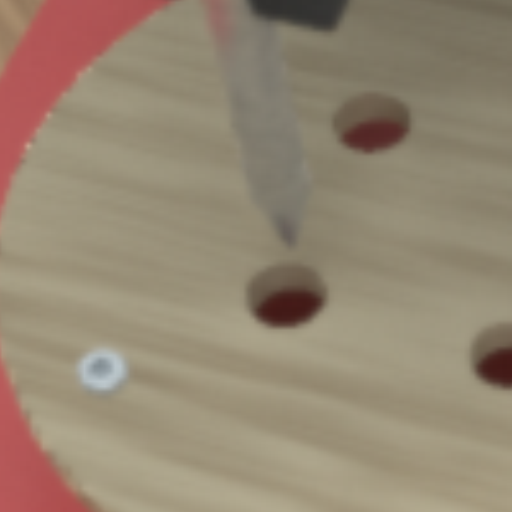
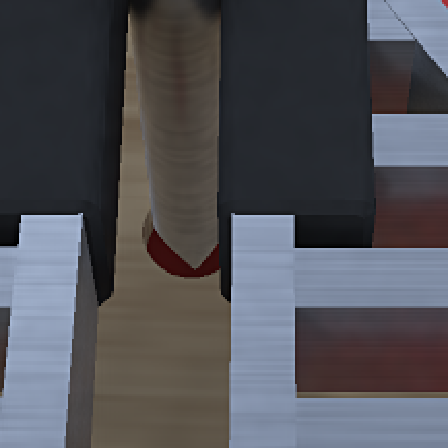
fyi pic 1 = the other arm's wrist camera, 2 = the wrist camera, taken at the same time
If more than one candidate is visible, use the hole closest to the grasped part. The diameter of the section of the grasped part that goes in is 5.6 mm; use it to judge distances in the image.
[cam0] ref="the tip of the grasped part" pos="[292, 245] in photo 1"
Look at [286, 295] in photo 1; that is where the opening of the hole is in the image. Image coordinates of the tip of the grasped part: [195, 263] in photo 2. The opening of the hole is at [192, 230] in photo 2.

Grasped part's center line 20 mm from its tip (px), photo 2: [186, 131]
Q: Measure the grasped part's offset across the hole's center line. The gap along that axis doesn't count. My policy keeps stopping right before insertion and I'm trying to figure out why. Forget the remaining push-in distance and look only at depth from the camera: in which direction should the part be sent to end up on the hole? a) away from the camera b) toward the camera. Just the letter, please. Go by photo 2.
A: a
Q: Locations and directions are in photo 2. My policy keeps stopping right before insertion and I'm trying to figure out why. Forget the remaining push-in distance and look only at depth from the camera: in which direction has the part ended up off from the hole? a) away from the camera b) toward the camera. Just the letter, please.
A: b
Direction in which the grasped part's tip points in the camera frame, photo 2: [0.00, 0.62, 0.79]
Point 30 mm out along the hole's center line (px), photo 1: [233, 73]
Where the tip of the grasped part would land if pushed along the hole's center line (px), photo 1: [296, 263]
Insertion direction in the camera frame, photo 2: [0.00, 0.62, 0.79]
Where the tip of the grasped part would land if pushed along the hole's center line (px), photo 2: [196, 278]
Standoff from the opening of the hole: 2.6 mm
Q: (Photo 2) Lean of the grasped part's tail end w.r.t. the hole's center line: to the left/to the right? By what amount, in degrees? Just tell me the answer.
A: 0°
